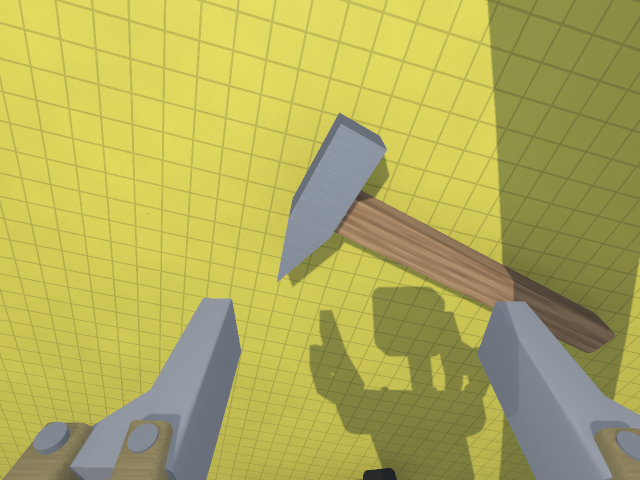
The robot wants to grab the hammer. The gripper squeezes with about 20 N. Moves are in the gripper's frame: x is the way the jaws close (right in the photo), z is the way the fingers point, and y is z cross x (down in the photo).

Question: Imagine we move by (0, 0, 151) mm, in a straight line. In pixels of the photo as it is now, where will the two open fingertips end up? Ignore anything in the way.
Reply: (288, 156) and (393, 156)

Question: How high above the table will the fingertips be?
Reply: -45 mm

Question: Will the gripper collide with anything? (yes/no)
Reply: yes
